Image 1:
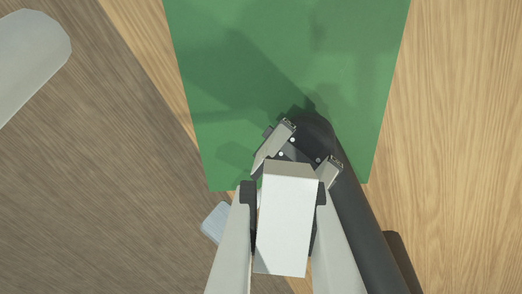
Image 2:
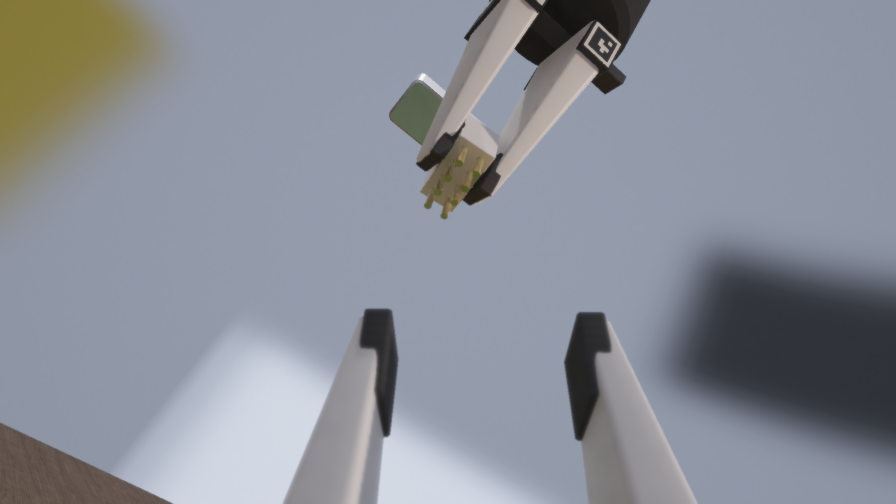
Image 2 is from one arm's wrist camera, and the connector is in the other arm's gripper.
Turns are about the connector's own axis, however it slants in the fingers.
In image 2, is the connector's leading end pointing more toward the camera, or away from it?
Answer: toward
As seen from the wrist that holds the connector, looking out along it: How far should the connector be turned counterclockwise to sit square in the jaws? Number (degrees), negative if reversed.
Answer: 5
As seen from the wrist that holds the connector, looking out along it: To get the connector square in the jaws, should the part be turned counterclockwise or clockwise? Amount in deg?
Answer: 5 deg counterclockwise
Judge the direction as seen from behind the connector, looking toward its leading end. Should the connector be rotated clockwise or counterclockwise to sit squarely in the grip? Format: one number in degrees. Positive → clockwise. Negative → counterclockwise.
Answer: -5
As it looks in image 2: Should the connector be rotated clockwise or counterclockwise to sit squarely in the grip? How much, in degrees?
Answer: 5 deg clockwise
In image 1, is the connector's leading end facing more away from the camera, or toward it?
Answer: away
